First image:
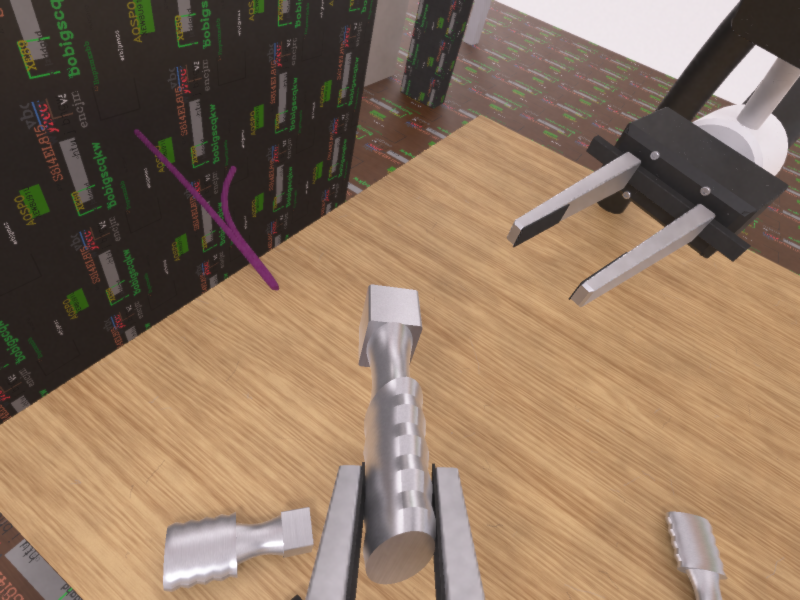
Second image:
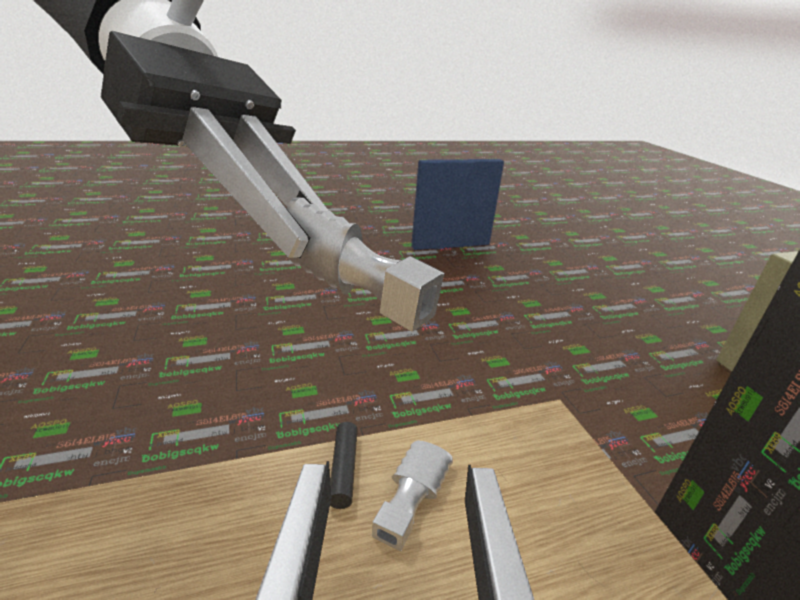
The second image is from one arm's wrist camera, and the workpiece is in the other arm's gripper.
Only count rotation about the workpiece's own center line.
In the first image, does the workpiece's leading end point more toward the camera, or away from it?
away

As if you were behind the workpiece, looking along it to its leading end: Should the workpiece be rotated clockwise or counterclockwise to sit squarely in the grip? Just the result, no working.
counterclockwise

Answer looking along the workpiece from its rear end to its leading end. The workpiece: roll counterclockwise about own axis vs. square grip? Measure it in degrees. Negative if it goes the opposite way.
-12
